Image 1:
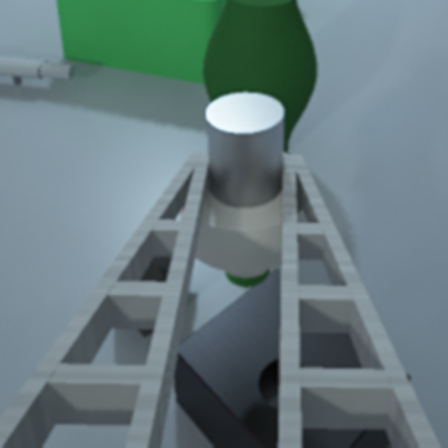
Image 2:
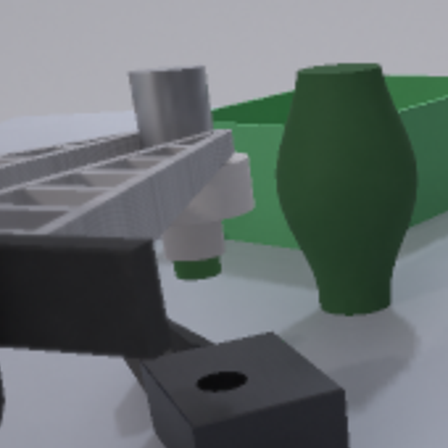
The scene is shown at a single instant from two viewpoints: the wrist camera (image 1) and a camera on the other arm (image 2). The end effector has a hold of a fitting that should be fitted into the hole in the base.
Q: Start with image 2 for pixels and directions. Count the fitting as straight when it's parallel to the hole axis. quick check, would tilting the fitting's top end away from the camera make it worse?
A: yes
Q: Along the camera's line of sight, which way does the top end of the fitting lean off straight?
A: Away from the camera
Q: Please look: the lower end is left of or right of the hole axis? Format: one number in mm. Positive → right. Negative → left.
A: -1.5
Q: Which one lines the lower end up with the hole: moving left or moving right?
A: right
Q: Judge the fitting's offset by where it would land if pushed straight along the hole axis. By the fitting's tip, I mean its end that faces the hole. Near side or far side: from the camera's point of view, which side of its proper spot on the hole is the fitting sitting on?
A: Far side
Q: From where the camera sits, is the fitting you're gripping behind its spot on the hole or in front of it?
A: Behind
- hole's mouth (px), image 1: [284, 382]
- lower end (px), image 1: [247, 270]
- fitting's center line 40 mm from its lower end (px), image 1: [245, 142]
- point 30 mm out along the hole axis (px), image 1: [288, 299]
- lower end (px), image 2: [198, 274]
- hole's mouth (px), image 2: [221, 381]
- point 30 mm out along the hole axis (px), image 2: [203, 266]
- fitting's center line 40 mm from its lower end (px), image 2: [172, 108]
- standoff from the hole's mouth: 23.1 mm
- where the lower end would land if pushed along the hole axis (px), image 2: [212, 357]
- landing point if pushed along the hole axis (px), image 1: [246, 330]
